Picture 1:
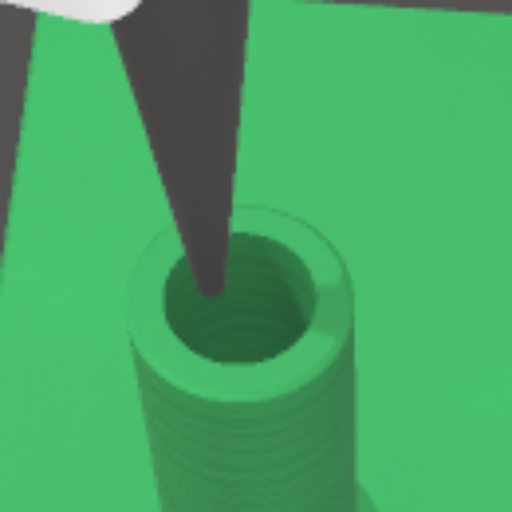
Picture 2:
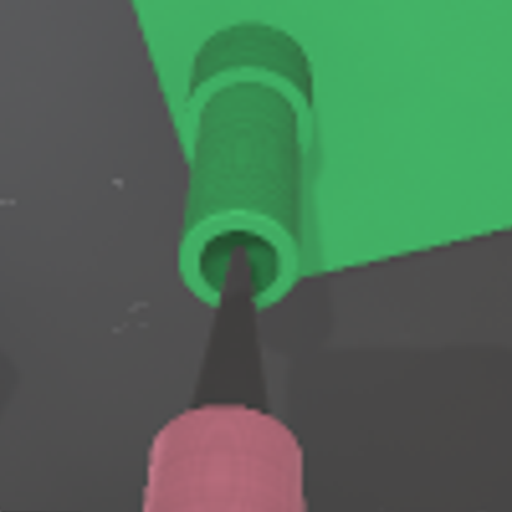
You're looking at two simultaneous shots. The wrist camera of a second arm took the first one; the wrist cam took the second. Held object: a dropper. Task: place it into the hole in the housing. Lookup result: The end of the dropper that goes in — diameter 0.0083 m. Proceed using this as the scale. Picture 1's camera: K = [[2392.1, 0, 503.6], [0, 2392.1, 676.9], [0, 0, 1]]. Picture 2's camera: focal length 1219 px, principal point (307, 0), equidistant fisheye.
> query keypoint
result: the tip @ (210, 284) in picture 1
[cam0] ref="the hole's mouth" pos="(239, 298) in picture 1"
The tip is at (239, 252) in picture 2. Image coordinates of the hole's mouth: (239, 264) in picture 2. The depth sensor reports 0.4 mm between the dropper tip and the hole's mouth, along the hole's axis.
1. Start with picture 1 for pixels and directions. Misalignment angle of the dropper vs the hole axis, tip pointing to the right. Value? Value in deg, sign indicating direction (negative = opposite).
0
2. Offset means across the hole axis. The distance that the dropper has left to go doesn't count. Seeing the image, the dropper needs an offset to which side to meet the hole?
The right
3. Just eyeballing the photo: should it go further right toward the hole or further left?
It should go further right.
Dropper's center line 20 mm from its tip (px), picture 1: (185, 67)
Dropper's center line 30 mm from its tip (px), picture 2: (228, 438)
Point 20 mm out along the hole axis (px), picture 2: (232, 380)
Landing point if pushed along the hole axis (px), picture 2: (239, 251)
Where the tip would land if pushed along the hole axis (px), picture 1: (211, 288)
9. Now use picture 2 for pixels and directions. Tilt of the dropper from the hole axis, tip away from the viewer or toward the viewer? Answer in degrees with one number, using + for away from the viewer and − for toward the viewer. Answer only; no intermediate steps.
0
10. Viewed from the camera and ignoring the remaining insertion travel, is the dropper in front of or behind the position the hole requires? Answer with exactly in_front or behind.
in_front
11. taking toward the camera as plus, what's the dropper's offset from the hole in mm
+2 mm
